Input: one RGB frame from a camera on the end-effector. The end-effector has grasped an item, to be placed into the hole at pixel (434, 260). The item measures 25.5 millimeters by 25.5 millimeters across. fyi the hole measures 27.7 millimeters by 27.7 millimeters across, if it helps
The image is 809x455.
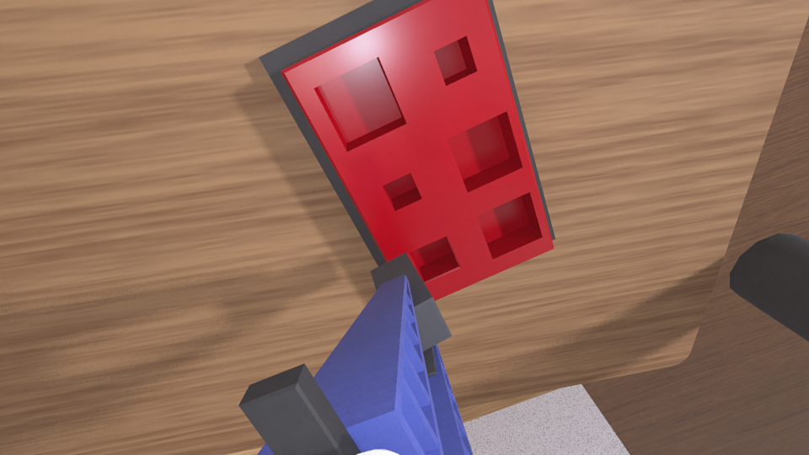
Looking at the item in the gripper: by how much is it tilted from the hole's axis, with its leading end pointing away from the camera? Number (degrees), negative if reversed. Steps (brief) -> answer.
Leading end at (396, 276)
50 mm back along its center line: (413, 315)
If it were straight, that would be at (407, 329)
The difference has a component of 10.4 px closer to the camera
At about 1.45 px/mm, that's 10.4 / 1.45 = 7.2 mm
Its back end leans asin(7.2 / 50) = 8° that way, so its leading end points farther from the camera
Answer: 8

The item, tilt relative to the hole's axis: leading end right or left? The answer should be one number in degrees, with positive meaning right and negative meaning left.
-6

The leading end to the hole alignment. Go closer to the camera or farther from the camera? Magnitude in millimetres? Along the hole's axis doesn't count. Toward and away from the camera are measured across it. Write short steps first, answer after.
Leading end at (396, 276), hole at (434, 260)
Gap along the axis ≈ 16.3 mm
Pushed straight in, it lands at (393, 263)
Its miss has a component of 10.0 px closer to the camera
Scale that way ≈ 1.2 px/mm
Offset = 10.0 / 1.2 = 8.3 mm
Answer: Farther, 8.3 mm

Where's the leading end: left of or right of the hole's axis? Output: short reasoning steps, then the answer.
Leading end at (396, 276), hole at (434, 260)
Gap along the axis ≈ 16.3 mm
Pushed straight in, it lands at (393, 263)
Its miss has a component of 40.6 px left
Scale that way ≈ 1.43 px/mm
Offset = 40.6 / 1.43 = 28.4 mm
Answer: Left
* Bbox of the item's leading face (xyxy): [372, 254, 418, 298]
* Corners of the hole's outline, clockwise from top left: (409, 253), (446, 237), (459, 267), (424, 283)
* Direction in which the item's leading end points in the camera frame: [-0.21, -0.28, 0.94]
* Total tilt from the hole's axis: 11 deg
